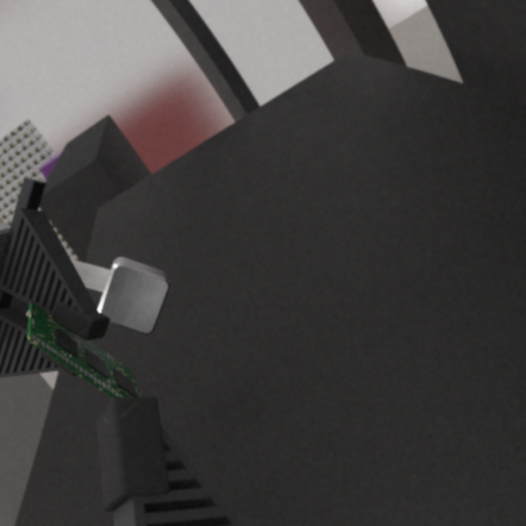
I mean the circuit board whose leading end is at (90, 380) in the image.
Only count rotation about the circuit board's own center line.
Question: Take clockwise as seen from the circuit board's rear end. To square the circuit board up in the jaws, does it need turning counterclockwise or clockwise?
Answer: clockwise
